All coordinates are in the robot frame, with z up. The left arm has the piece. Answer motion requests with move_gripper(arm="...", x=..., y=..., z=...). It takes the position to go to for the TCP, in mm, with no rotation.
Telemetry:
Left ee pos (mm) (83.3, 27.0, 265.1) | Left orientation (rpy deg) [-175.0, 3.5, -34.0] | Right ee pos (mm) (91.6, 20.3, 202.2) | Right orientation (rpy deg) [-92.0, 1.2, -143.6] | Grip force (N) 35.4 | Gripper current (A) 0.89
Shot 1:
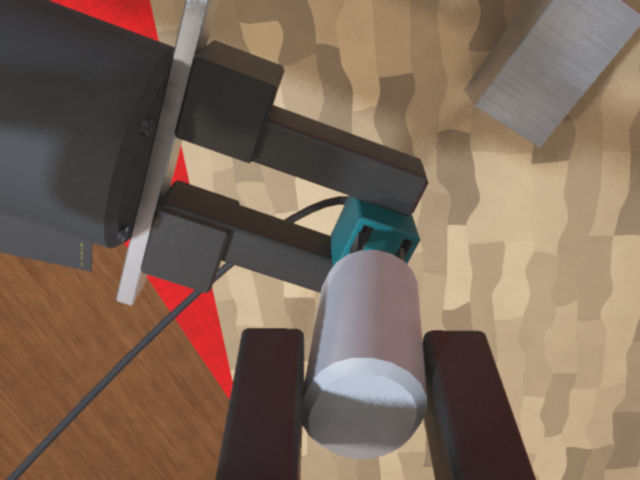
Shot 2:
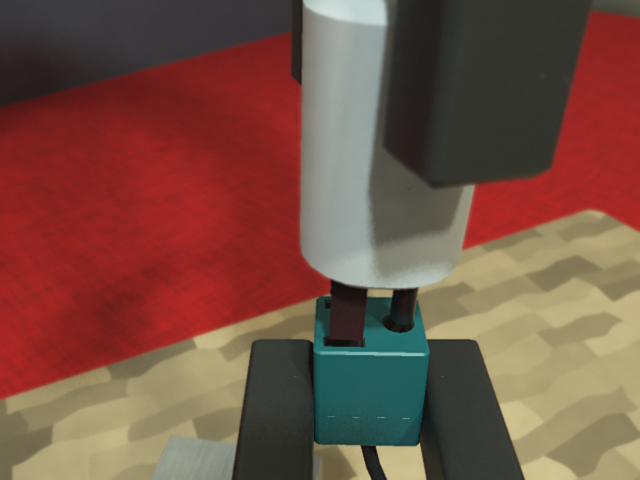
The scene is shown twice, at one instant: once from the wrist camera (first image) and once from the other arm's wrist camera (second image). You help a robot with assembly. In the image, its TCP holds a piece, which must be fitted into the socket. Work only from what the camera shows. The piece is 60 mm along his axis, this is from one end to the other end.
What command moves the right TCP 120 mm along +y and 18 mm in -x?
move_gripper(arm="right", x=73.6, y=140.3, z=202.2)
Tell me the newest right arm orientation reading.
[-92.0, 1.2, -143.6]
